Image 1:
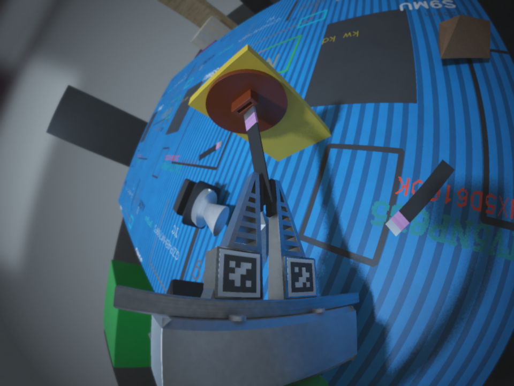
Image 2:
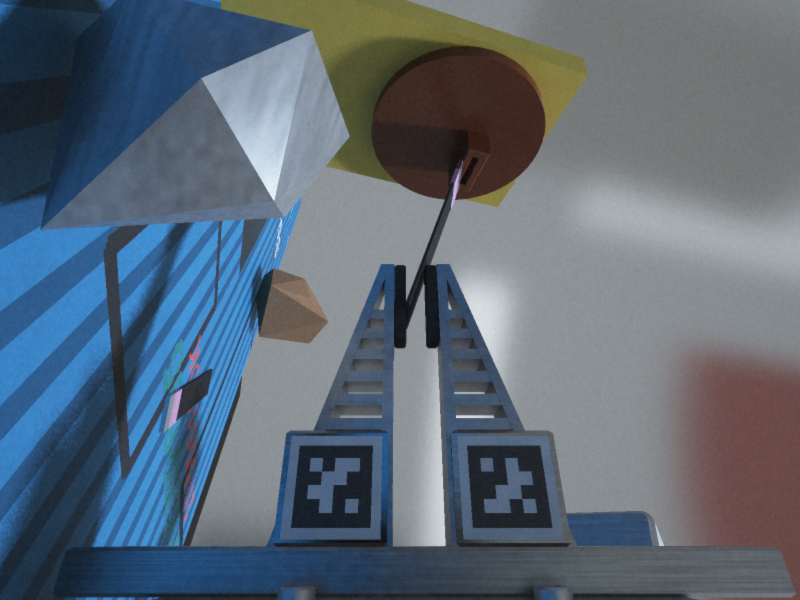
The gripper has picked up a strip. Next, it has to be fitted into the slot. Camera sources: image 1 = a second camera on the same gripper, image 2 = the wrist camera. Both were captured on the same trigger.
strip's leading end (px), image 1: [249, 110]
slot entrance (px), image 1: [244, 107]
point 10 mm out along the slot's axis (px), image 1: [244, 121]
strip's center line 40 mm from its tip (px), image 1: [262, 184]
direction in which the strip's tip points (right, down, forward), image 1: [-0.17, -0.96, 0.21]
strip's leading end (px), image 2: [458, 174]
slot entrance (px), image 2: [468, 172]
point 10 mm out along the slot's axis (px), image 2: [469, 200]
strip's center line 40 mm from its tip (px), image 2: [418, 283]
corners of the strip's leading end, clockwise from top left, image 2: [459, 159], [463, 160], [458, 188], [454, 187]
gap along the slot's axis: 0.8 mm
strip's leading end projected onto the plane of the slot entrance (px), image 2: [458, 172]
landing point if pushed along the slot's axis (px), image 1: [249, 109]
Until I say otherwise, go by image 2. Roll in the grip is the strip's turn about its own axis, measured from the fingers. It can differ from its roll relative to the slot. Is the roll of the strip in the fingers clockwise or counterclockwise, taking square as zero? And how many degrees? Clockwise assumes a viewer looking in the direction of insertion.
clockwise, 1°
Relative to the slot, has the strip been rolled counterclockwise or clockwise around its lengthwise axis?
counterclockwise
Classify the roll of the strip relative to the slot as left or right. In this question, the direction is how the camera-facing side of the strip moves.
left
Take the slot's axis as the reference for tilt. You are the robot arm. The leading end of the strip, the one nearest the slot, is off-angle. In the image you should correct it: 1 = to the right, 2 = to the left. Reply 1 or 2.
2
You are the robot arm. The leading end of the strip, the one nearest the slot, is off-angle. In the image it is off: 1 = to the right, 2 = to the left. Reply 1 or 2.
1
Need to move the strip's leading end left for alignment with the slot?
no
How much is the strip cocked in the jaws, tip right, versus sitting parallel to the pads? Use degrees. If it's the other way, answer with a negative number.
17
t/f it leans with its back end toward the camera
true
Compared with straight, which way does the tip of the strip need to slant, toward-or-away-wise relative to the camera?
Toward the camera
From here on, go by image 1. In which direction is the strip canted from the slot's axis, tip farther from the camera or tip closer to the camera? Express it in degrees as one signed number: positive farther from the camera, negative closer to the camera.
-14
